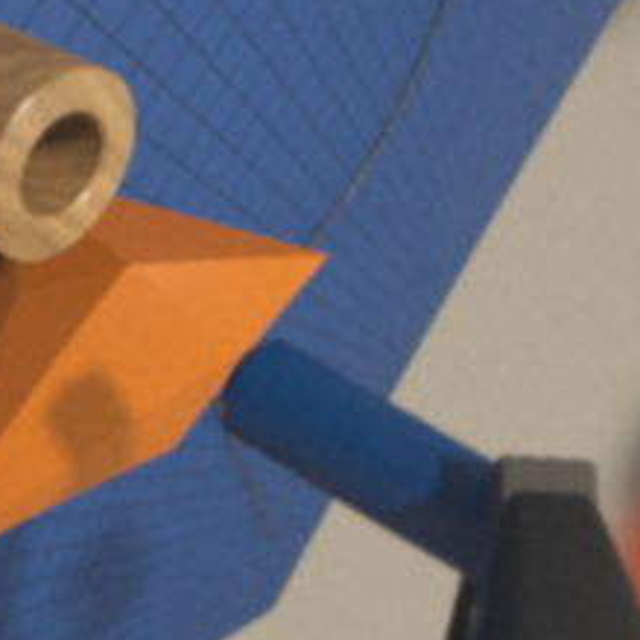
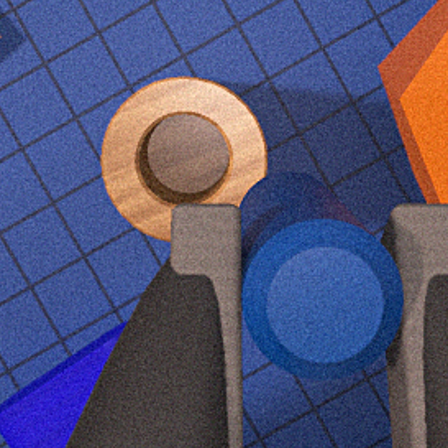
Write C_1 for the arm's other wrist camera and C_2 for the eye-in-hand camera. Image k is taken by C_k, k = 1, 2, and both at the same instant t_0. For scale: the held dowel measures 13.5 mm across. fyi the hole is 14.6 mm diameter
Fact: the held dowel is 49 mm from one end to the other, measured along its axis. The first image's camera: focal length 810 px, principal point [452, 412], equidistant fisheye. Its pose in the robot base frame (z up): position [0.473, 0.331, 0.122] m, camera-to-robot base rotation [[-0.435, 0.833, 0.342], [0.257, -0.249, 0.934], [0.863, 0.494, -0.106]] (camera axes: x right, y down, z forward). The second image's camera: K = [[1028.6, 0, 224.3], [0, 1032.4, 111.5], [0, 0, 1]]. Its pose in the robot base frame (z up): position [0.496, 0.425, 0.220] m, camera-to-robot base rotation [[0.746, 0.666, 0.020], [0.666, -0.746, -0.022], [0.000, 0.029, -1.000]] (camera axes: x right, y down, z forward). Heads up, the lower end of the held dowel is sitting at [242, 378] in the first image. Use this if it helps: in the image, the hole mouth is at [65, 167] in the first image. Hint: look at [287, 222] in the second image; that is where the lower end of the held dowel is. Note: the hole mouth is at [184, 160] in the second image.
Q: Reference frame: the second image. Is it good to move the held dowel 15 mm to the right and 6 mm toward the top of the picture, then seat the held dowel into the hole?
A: No. That move goes the wrong way. Shift the held dowel 15 mm to the left and 6 mm toward the top of the picture. Then guide it straight in.
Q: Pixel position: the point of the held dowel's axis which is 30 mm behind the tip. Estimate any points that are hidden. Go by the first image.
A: [451, 502]
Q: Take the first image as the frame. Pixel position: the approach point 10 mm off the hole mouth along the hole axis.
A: [120, 197]
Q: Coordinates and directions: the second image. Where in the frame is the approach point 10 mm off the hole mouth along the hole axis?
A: [181, 165]
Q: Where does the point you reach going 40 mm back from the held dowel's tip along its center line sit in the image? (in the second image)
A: [314, 282]
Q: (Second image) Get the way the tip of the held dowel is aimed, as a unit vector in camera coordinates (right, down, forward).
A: [0.00, -0.03, 1.00]
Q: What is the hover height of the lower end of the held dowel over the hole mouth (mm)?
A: 32 mm
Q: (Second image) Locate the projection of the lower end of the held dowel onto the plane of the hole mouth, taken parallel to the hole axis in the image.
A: [275, 194]
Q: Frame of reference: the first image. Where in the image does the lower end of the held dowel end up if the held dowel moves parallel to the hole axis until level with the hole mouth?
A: [61, 266]
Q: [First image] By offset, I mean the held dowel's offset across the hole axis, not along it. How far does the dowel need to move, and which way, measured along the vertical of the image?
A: 11 mm toward the top
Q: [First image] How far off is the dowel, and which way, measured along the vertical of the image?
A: 11 mm toward the bottom
